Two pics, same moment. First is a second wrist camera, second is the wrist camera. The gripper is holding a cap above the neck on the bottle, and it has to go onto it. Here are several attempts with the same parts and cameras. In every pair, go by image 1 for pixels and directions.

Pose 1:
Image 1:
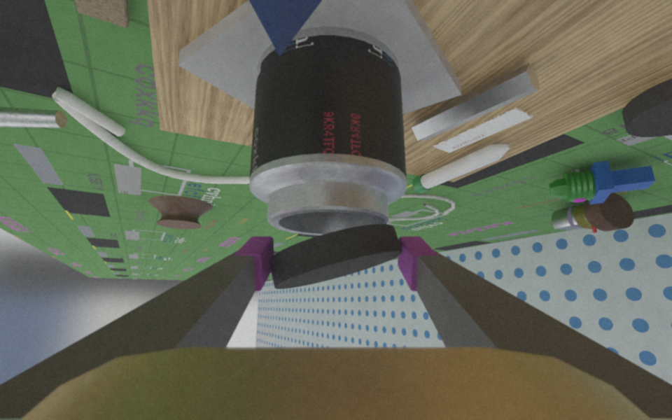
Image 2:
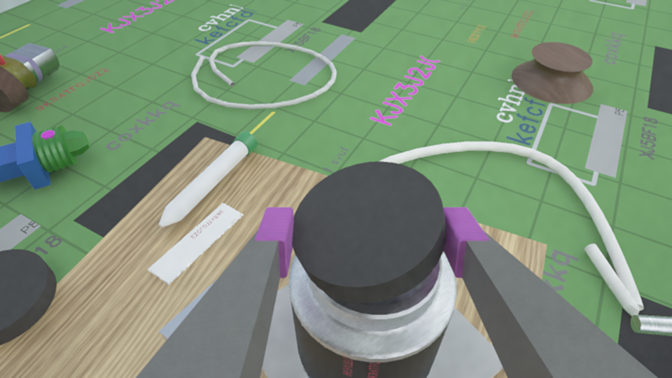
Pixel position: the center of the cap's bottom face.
[332, 246]
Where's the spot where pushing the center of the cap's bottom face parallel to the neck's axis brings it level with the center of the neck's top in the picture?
[332, 225]

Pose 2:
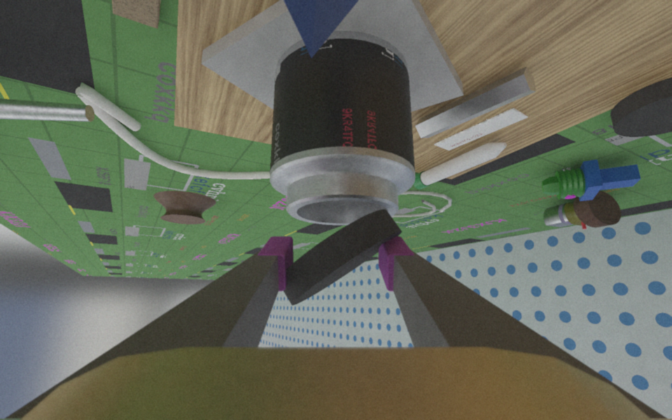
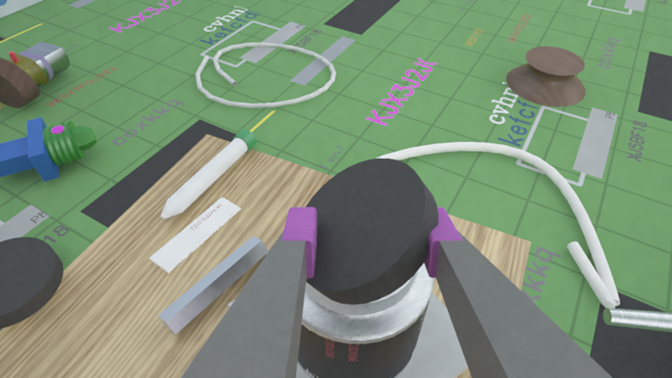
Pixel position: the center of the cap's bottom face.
[333, 246]
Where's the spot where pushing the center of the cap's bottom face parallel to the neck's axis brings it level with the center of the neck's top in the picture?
[333, 209]
